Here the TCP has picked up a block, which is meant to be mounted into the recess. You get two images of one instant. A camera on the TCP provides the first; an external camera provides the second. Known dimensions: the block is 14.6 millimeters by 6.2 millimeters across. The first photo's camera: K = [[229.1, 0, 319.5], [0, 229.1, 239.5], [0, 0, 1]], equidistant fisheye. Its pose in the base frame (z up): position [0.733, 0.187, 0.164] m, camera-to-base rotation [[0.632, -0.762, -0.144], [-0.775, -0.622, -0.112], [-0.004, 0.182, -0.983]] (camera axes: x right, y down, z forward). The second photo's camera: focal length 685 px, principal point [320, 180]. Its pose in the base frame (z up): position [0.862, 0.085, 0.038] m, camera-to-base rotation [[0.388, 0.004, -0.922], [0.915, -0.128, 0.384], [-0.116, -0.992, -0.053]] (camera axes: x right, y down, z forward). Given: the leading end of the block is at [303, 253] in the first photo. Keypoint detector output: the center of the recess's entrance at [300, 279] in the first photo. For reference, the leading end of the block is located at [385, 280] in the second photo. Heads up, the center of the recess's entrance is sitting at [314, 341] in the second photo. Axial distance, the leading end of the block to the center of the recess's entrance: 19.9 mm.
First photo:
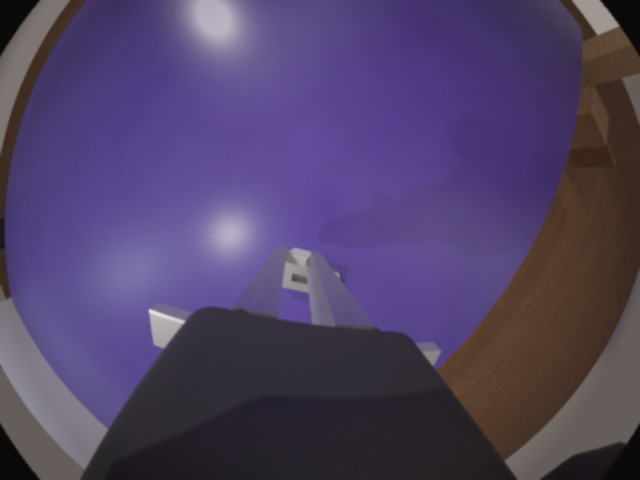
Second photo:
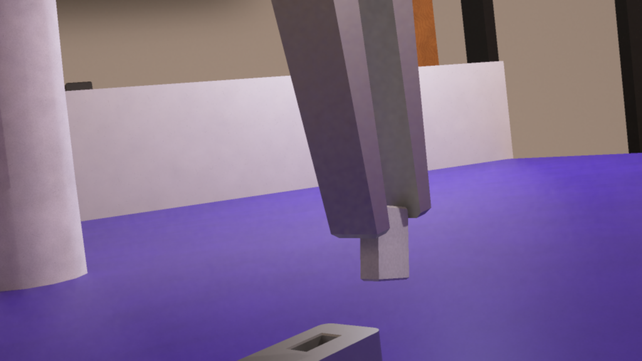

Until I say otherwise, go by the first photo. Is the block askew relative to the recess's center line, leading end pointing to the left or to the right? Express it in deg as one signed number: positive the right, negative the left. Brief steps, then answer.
Leading end at [303, 253]
20 mm back along its center line: [295, 260]
If it were straight, that would be at [301, 261]
The difference has a component of 5.6 px to the left
At about 1.51 px/mm, that's 5.6 / 1.51 = 3.7 mm
Its rear end leans asin(3.7 / 20) = 11° that way, so its leading end points to the right
Answer: +11
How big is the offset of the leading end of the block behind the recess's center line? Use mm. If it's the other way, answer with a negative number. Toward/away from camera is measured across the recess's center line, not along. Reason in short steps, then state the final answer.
The first photo: leading end at [303, 253], recess at [300, 279]
The second photo: leading end at [385, 280], recess at [314, 341]
Let g be the gap along the axis, d the offset away from the first photo's camera, and s the offset to the right in the first photo
s ≈ -3.1 mm
In the first photo it looks -18.9 mm out along the axis: 0.36 g + 0.93 d + 0.02 s = -18.9
In the second photo it looks 14.1 mm out along the axis: 0.96 g + 0.2 d - 0.19 s = 14.1
Solving: g = 19.9 mm, d = -28.0 mm
Answer: -28.0
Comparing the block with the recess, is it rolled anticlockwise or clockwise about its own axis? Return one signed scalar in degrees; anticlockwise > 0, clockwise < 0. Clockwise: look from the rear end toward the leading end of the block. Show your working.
Across its leading end, its midline runs from [295, 251] to [312, 256]
Matched to the recess, that would run from [295, 251] to [312, 256]
So it's rolled about 0°
Answer: 0
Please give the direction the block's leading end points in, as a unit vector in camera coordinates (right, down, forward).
[0.19, -0.15, 0.97]
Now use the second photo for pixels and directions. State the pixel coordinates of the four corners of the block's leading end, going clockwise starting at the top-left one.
[363, 280], [391, 279], [406, 279], [378, 281]
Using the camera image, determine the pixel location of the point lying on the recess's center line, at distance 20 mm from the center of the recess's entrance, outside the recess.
[306, 277]
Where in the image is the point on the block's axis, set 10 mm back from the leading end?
[384, 244]
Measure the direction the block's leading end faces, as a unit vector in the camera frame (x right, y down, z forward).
[0.01, 1.00, -0.10]
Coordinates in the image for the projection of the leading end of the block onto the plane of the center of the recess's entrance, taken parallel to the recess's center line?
[393, 350]
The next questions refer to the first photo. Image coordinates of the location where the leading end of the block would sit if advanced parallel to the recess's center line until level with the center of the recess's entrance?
[305, 248]
